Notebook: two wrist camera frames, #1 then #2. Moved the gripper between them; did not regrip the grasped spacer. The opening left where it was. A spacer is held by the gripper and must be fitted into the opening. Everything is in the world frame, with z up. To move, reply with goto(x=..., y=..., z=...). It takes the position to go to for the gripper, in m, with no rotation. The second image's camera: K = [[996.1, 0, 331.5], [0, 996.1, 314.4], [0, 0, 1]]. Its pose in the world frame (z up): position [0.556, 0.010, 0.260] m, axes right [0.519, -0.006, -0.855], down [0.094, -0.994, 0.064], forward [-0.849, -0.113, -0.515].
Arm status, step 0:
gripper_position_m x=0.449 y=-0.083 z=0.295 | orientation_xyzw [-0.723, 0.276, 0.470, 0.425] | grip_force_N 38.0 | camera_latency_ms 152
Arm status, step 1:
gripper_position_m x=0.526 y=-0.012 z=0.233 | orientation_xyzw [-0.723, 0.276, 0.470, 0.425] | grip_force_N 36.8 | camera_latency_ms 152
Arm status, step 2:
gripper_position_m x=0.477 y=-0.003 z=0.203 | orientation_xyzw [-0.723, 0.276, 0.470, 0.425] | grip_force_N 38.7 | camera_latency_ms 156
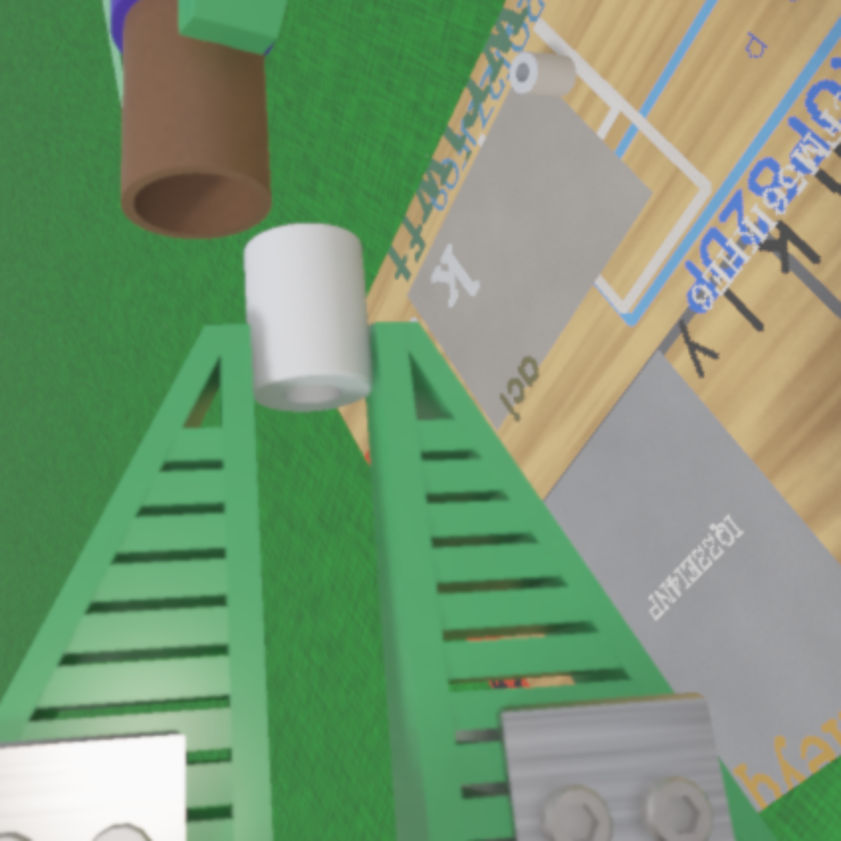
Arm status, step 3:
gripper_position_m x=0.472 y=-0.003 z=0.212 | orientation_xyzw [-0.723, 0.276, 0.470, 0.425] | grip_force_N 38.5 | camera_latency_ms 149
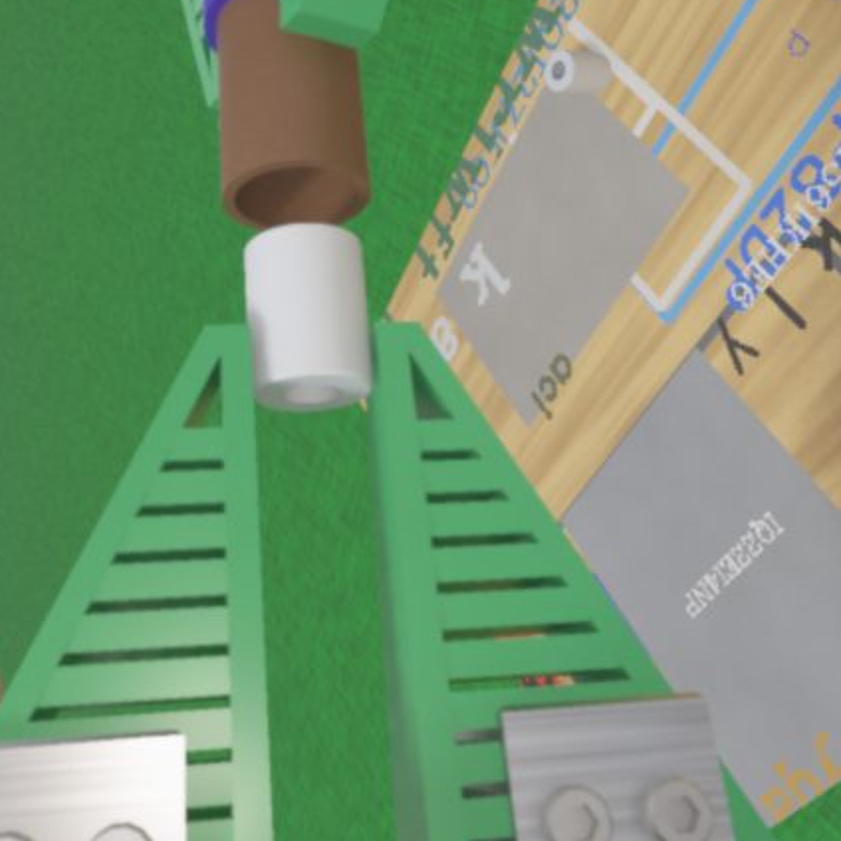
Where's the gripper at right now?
x=0.472 y=-0.003 z=0.212

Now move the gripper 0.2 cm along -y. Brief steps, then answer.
Now at x=0.472 y=-0.003 z=0.212
Move by x=0.000 y=-0.002 z=0.000
x: 0.472 + 0.000 = 0.472
y: -0.003 - 0.002 = -0.005
z: 0.212 + 0.000 = 0.212
=> goto(x=0.472, y=-0.005, z=0.212)

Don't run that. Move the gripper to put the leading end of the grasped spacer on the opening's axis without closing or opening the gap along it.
goto(x=0.472, y=-0.003, z=0.212)

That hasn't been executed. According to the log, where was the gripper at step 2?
x=0.477 y=-0.003 z=0.203
